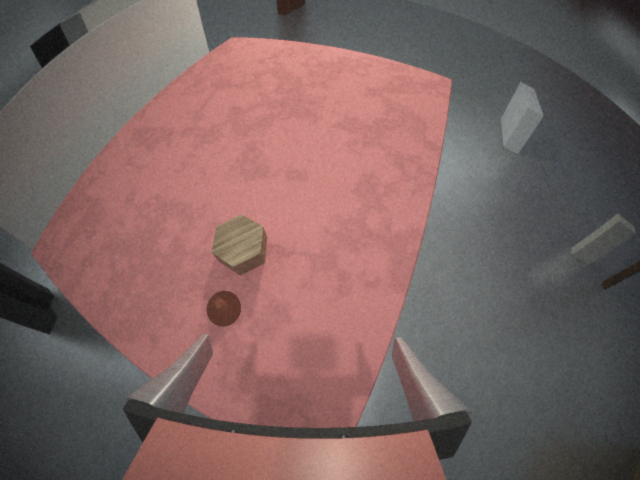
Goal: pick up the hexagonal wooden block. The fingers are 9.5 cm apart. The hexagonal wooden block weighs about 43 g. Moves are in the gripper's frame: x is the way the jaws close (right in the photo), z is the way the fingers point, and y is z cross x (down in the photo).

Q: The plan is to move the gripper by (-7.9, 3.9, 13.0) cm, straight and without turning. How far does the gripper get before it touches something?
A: All the way

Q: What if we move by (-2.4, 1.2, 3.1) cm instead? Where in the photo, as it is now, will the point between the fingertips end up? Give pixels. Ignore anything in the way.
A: (266, 335)

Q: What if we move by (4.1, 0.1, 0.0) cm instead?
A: (379, 349)

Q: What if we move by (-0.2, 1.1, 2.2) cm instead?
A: (299, 342)

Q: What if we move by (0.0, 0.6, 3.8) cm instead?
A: (304, 322)

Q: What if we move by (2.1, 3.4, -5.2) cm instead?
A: (345, 472)

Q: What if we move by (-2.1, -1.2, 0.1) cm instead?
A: (258, 328)

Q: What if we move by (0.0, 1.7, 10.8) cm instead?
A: (308, 293)

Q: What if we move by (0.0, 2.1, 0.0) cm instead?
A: (301, 379)
